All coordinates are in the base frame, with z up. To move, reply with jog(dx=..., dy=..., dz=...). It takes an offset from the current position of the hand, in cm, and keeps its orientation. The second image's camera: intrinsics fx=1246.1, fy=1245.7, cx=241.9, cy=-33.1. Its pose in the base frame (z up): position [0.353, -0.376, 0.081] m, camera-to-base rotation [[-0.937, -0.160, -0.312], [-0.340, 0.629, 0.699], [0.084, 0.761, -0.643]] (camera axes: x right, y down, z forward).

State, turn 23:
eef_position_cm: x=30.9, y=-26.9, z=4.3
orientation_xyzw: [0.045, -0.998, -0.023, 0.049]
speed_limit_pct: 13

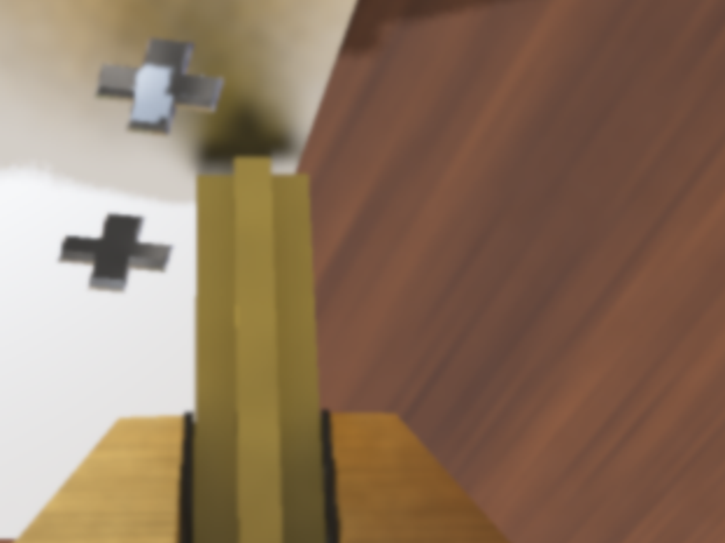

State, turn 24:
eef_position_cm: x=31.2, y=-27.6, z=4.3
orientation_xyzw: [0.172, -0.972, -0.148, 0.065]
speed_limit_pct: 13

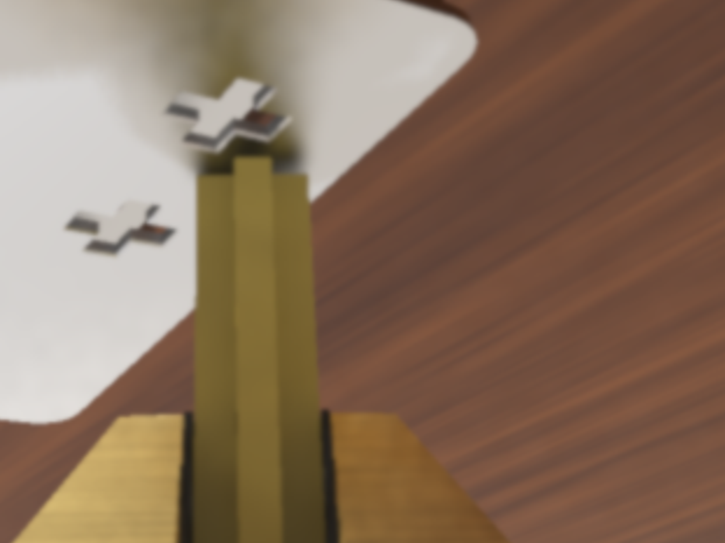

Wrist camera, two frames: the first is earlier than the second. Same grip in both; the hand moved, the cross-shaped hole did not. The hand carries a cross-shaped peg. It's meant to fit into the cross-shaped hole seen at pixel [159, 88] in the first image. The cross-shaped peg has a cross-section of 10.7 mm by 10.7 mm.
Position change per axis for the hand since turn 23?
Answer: x=0.3, y=-0.7, z=0.0
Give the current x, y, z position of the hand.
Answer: x=31.2, y=-27.6, z=4.3
